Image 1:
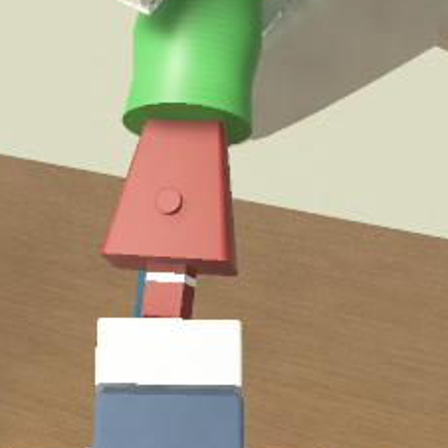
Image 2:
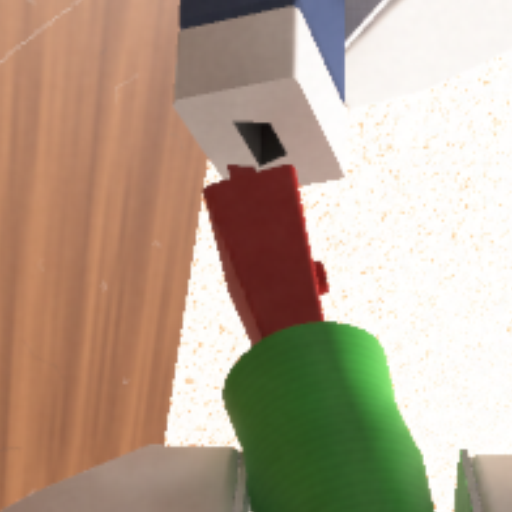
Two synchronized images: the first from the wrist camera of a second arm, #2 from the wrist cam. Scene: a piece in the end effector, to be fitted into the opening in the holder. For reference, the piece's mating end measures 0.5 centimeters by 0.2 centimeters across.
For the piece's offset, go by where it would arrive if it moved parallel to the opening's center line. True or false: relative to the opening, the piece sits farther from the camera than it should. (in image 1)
True
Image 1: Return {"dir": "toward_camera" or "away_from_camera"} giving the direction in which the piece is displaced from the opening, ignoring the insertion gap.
{"dir": "away_from_camera"}
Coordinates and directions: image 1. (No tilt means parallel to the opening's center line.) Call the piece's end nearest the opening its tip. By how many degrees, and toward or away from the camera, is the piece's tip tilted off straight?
18 degrees, away from the camera.
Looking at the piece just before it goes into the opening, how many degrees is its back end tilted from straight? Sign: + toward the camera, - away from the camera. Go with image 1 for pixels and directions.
+18°
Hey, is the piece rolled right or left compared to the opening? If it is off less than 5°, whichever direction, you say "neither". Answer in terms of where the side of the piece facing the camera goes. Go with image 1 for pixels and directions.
left
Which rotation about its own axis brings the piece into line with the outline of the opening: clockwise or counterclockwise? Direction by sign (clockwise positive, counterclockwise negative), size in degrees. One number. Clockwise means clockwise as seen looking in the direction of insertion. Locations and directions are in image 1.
-13
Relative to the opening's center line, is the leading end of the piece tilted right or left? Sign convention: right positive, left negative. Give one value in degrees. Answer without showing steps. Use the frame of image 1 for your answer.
-6
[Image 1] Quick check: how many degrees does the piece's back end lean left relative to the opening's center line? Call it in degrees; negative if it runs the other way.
-6
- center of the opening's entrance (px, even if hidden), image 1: (168, 341)
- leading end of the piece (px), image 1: (163, 318)
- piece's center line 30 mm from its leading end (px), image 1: (201, 8)
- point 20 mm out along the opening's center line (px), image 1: (170, 159)
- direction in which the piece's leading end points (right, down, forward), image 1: [-0.12, 0.99, -0.02]
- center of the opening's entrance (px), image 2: (262, 141)
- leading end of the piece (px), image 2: (244, 185)
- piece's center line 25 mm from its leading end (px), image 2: (331, 465)
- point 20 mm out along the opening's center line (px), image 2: (255, 388)
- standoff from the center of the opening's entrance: 3.2 mm
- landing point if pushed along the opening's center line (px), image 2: (246, 149)
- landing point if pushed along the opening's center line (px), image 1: (162, 348)
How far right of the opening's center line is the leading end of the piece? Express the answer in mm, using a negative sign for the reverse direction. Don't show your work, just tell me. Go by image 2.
-1.2
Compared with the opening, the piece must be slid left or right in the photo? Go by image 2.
Right
